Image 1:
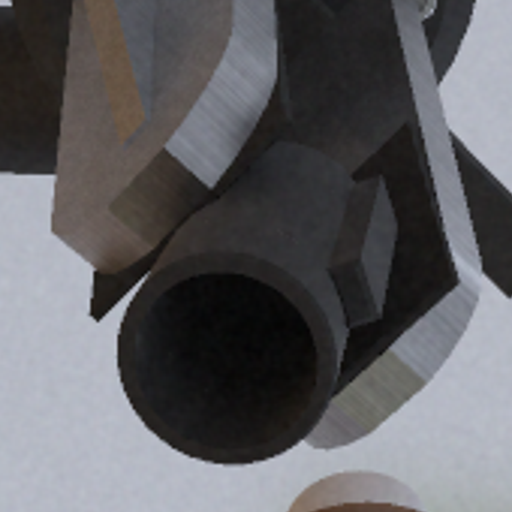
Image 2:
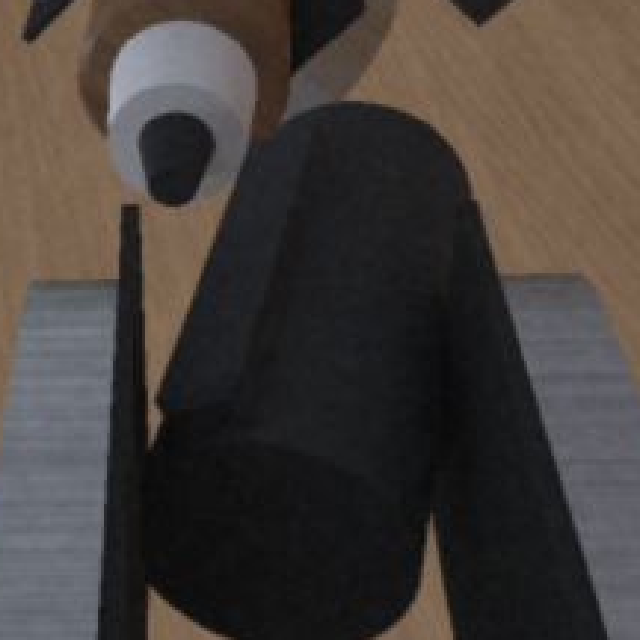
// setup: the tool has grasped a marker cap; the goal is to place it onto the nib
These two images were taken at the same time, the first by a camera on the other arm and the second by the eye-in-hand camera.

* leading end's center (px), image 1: (225, 363)
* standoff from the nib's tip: 1.4 mm
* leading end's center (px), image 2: (359, 196)
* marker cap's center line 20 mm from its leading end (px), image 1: (262, 277)

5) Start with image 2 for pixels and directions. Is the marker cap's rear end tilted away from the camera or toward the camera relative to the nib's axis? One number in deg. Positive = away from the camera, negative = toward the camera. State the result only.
0
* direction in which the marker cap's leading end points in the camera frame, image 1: [-0.13, 0.50, -0.86]
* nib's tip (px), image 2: (172, 187)
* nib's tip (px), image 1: (352, 491)
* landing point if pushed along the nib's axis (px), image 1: (224, 373)

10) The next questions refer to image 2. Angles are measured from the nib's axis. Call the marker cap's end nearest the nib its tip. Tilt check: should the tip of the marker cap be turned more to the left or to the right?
left
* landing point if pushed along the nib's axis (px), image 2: (358, 185)
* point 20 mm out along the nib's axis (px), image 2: (151, 374)

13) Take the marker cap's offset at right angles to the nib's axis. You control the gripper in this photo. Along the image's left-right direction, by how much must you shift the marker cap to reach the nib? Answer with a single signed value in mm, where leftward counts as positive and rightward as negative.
+12.9 mm
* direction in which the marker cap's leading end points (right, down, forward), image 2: [0.23, -0.60, 0.76]
